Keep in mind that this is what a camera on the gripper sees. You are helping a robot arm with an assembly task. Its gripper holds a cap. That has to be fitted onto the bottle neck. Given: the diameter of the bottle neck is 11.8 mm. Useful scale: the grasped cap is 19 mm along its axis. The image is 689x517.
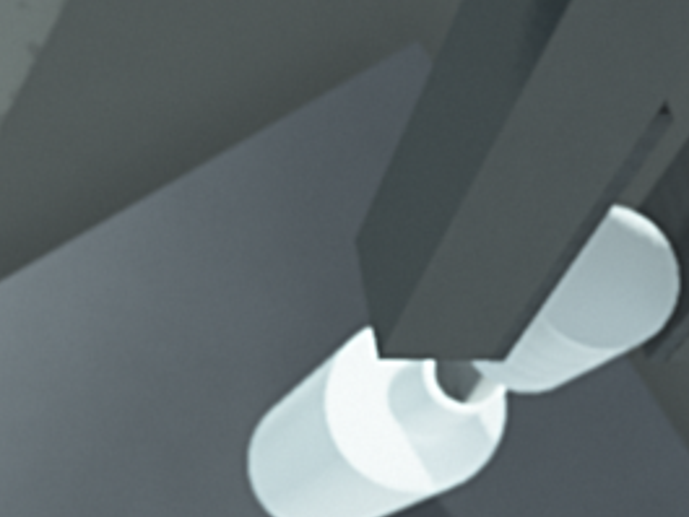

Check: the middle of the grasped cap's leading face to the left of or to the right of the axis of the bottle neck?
left

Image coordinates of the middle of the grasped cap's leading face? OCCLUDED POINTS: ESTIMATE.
(524, 328)

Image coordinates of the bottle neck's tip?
(467, 371)

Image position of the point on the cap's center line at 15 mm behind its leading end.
(586, 288)

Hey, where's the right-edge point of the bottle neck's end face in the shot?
(509, 371)

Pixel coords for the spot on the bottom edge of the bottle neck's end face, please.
(468, 413)

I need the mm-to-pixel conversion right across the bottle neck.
7.1

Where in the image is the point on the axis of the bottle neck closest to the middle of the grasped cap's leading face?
(536, 328)

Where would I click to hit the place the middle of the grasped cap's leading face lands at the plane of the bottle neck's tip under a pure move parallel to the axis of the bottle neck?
(456, 371)

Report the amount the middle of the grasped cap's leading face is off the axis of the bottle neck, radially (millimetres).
1 mm
